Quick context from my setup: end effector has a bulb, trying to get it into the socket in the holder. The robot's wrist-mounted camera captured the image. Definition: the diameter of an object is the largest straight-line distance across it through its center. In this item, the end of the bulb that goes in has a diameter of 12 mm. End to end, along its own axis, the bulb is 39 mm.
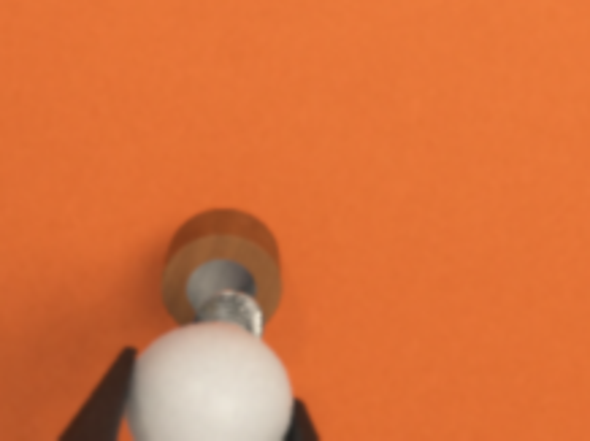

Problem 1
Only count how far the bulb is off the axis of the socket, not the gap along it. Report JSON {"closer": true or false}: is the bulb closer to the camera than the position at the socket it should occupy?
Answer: {"closer": true}

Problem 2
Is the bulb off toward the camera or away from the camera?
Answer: toward the camera

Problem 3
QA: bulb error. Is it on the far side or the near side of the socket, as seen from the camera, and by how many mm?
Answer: Near side, 2.2 mm

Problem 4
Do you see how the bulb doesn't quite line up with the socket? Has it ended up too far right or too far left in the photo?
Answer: It's ended up too far right.

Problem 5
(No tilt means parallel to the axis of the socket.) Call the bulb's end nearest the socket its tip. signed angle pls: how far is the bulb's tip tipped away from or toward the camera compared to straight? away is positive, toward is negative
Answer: -2.5°

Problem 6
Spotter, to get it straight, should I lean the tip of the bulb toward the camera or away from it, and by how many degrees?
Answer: Away from the camera, 2.5°

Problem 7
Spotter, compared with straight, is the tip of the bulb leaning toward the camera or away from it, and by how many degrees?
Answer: Toward the camera, 2.5°

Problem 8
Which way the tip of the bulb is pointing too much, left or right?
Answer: It points too much to the right.

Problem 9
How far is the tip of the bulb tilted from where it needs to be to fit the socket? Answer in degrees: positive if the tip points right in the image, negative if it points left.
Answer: +6.2°

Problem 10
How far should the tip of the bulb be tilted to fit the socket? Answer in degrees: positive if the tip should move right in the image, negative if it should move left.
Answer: -6.2°
